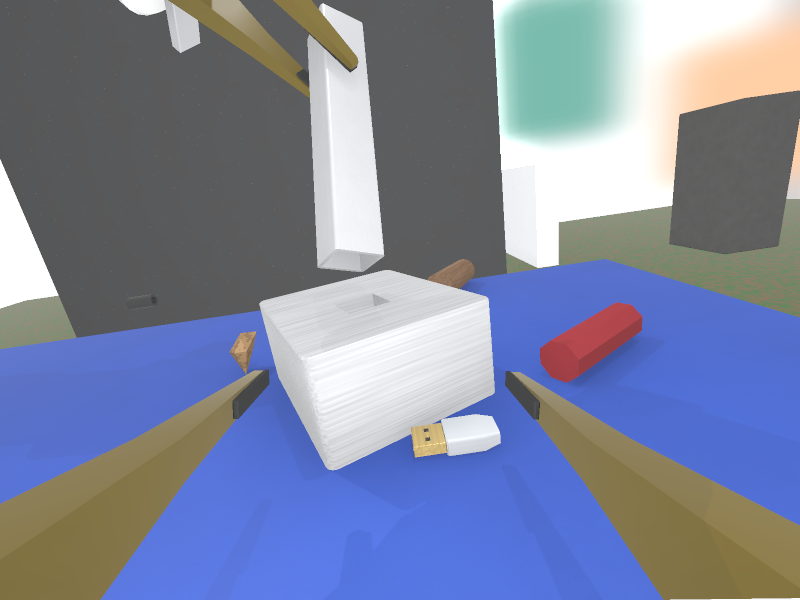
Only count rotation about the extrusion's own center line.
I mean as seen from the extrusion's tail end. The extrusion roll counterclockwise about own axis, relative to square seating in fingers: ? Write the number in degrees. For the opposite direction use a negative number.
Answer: 8
